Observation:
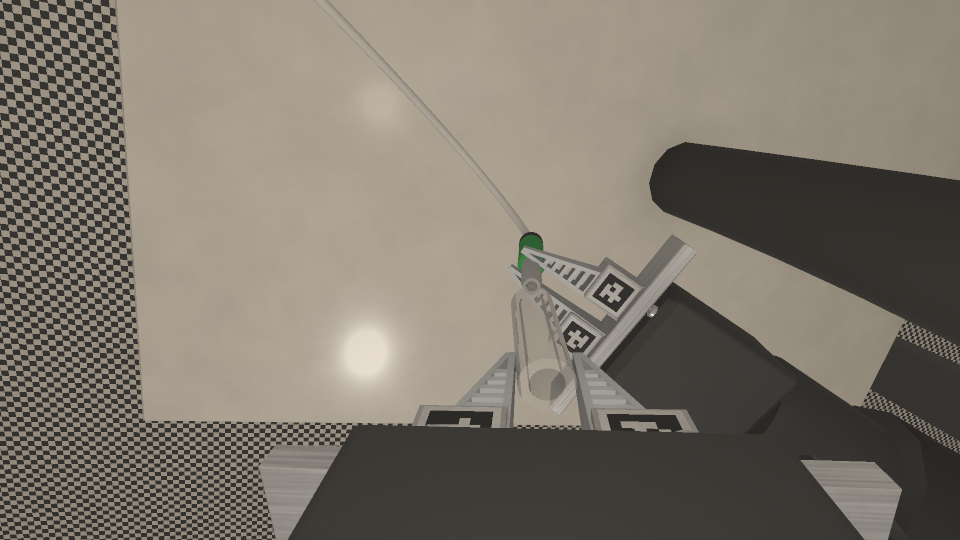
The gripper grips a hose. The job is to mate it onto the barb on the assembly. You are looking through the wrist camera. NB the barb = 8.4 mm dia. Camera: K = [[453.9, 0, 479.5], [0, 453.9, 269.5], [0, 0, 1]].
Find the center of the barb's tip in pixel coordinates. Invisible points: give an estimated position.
[531, 286]
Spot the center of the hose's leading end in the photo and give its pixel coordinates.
[531, 304]
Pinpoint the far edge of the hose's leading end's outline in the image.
[532, 323]
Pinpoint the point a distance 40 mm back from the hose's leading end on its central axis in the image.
[543, 366]
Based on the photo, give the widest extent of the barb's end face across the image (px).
17 px
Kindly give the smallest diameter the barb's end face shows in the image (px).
16 px
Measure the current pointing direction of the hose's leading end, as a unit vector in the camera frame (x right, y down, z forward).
[0.03, -0.32, 0.95]
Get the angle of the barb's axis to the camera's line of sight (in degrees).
18°
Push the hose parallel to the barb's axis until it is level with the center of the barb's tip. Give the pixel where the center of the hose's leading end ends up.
[531, 286]
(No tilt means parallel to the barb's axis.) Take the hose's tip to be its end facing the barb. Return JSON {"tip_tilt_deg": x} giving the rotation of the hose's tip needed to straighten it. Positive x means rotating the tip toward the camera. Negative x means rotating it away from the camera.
{"tip_tilt_deg": -2}
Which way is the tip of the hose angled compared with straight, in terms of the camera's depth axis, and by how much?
Toward the camera, 2°
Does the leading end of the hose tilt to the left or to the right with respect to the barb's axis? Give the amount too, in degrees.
Left, 4°
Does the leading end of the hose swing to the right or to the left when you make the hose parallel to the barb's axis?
Right
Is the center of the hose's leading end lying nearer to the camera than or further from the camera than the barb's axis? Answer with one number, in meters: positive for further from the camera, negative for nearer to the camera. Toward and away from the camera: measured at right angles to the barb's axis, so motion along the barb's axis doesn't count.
0.000
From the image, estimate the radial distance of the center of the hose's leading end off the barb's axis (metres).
0.000 m
